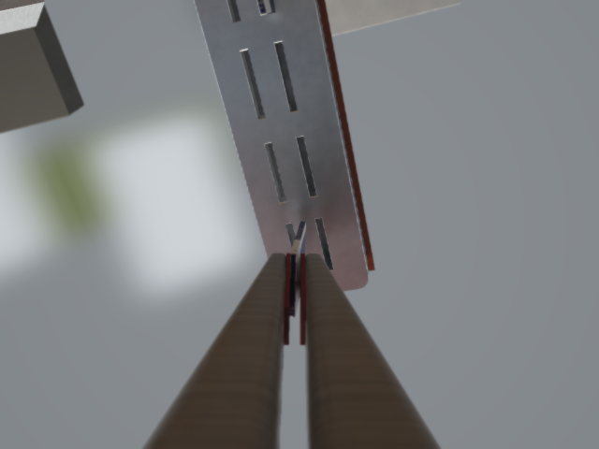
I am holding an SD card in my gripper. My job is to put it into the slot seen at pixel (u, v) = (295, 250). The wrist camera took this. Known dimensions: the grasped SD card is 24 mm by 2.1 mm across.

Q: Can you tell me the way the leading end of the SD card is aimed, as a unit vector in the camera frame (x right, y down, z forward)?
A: [0.11, -0.34, 0.94]
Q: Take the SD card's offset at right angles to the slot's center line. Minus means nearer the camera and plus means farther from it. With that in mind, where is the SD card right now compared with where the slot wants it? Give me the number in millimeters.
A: -5.1 mm
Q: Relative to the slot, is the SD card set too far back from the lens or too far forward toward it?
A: Too far forward toward the lens, 5.1 mm.
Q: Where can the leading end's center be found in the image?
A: (302, 249)
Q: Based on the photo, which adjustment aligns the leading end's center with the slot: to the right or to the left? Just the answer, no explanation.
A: left
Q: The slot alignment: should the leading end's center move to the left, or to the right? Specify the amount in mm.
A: 2.9 mm left
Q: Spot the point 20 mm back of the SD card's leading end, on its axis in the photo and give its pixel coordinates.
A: (296, 271)
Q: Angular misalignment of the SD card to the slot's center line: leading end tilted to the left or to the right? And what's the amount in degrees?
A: 3° right
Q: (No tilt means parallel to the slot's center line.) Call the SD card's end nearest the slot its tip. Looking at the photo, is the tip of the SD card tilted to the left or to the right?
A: To the right.
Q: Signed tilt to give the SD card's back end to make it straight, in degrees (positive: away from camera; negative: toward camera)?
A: +5°
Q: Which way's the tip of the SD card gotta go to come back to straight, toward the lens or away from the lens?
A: Toward
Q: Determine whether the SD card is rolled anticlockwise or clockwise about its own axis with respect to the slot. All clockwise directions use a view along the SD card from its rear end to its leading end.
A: clockwise
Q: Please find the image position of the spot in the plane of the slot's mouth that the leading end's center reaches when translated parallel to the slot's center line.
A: (303, 240)
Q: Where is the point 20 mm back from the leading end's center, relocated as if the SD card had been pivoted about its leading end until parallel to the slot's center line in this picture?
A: (299, 275)
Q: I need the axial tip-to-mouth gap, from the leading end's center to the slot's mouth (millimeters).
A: 8.2
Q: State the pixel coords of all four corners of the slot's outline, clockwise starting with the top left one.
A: (285, 224), (291, 223), (304, 274), (298, 275)
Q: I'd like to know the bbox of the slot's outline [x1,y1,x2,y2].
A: [285, 223, 304, 275]
